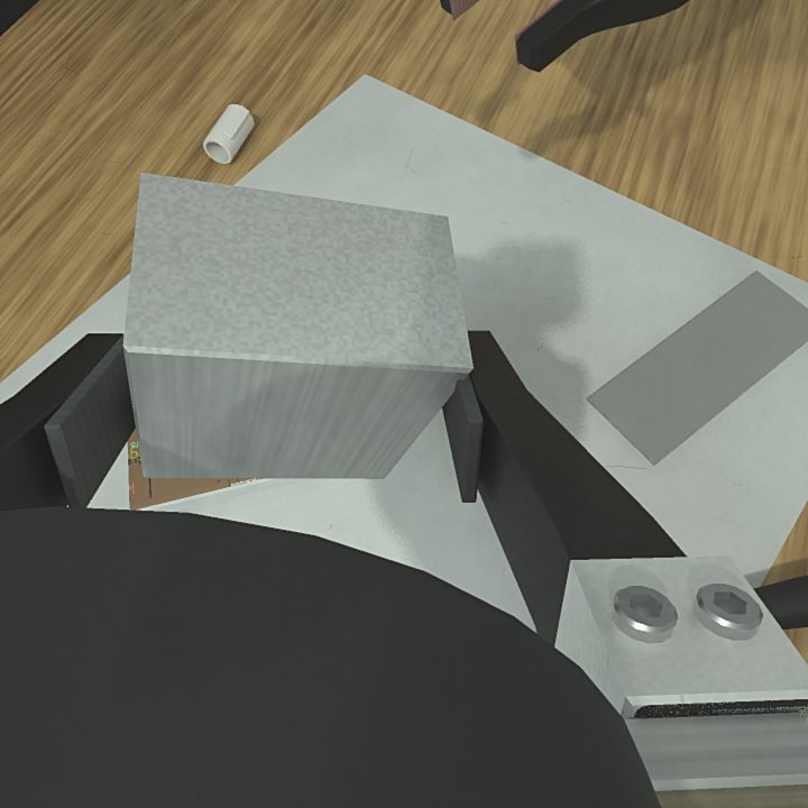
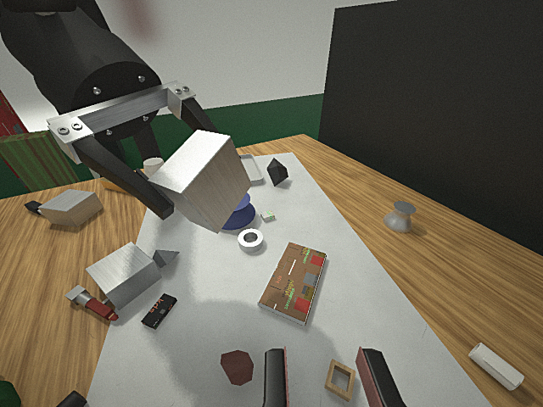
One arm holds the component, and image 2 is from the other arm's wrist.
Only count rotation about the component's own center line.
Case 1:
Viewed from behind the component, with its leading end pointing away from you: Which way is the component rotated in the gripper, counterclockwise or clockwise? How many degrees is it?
Clockwise, 15°

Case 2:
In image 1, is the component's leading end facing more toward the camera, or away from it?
Away

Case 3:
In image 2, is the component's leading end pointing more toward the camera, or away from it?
Toward
